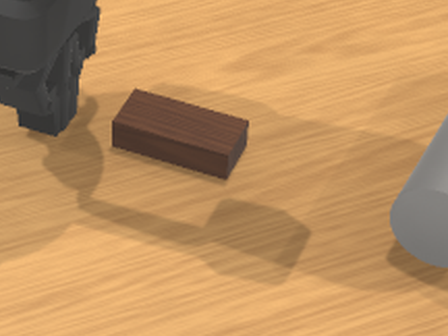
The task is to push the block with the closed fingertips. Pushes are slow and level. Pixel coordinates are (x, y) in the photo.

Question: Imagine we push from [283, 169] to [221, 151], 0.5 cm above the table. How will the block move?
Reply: It slides along with almost no turn.
